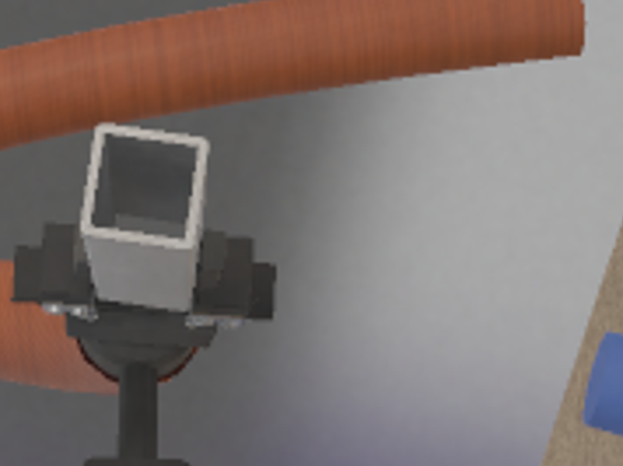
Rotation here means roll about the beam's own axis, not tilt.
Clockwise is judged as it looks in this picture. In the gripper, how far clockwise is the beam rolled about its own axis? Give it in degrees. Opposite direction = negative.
+5

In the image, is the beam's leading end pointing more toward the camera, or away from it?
toward

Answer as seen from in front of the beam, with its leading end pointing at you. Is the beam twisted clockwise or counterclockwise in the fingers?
clockwise

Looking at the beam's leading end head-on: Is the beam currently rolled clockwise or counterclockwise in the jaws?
clockwise
